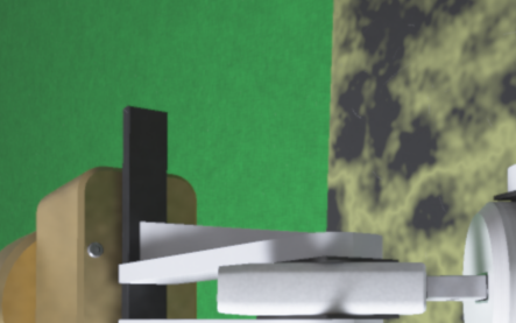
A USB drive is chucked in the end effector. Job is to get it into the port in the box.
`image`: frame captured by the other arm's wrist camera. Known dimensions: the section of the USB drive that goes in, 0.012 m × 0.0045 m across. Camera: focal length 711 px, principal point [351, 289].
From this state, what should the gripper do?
It's lined up and straight, so slide it straight in.
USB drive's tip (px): [480, 288]
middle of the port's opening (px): [481, 288]
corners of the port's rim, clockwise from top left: [475, 277], [488, 274], [488, 300], [475, 301]

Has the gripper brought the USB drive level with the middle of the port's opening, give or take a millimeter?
yes
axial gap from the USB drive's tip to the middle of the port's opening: 0.2 mm
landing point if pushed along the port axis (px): [481, 288]
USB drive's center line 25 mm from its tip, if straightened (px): [357, 289]
